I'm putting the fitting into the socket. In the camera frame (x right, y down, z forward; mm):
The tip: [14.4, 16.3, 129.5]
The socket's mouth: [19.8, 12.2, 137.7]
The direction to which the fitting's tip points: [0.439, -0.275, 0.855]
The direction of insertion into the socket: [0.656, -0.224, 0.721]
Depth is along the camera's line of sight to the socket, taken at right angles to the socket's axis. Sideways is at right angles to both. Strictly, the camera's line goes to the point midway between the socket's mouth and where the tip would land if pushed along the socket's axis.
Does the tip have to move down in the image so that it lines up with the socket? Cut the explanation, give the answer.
No

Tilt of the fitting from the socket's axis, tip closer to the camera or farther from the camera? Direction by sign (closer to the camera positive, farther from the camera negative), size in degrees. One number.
-11.6

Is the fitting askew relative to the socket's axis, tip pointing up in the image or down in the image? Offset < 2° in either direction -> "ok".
Up
